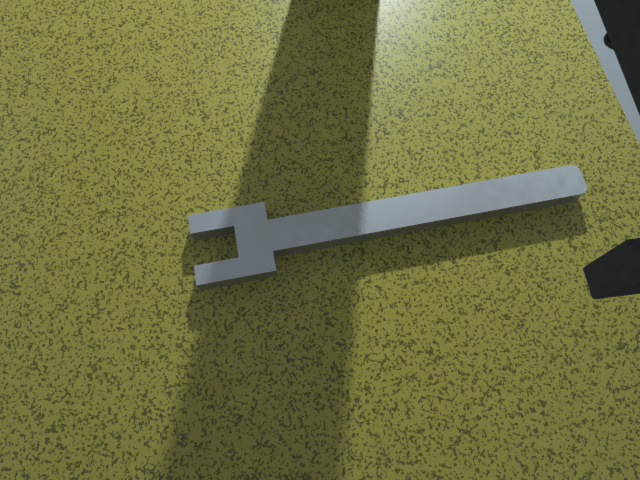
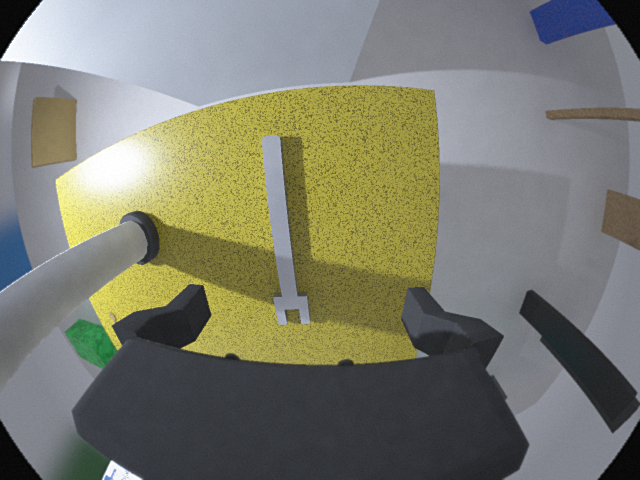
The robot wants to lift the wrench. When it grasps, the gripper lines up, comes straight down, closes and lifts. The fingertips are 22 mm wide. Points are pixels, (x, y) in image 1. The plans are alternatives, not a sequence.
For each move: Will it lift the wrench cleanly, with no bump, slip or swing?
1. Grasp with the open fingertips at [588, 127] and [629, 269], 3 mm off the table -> No
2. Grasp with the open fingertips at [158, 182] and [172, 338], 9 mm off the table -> No
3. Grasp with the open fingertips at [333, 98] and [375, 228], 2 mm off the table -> No
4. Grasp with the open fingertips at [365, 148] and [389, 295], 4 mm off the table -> Yes
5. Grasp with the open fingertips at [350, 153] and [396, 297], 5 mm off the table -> Yes
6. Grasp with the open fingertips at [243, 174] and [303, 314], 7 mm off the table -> No
